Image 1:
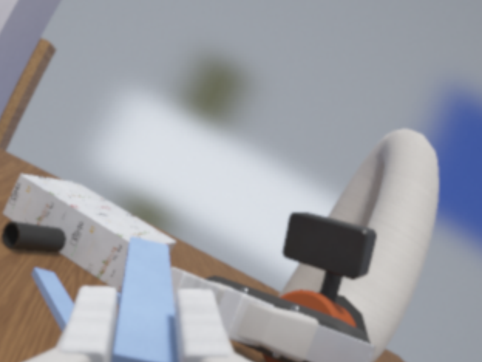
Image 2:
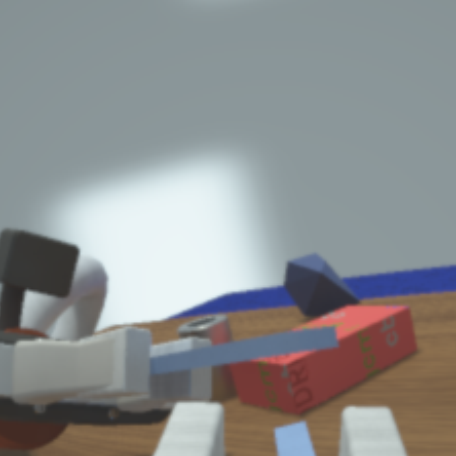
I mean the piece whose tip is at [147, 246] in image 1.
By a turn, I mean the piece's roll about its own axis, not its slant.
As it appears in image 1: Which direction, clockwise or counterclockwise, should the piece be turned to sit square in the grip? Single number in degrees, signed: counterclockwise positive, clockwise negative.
12
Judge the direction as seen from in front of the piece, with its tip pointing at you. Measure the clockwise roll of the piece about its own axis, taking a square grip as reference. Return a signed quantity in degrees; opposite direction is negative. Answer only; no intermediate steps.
-12
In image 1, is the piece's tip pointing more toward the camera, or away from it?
away
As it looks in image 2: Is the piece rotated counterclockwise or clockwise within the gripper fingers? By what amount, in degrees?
counterclockwise, 12 degrees
